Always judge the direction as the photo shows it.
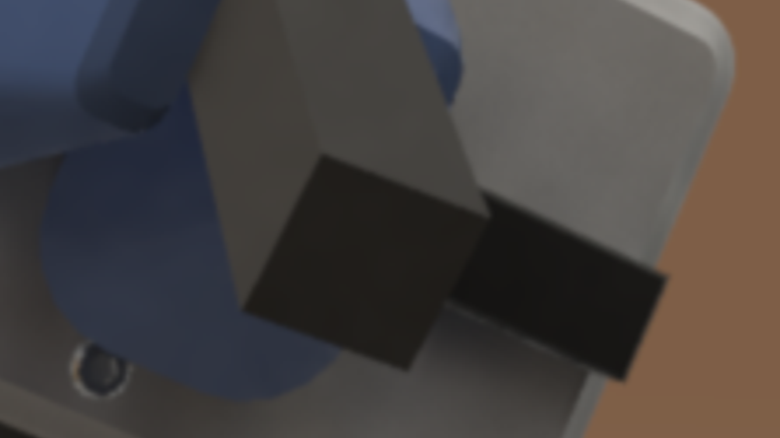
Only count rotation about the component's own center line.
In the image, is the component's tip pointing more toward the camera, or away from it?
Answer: Toward
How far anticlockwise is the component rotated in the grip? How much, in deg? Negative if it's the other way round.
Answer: 4.0
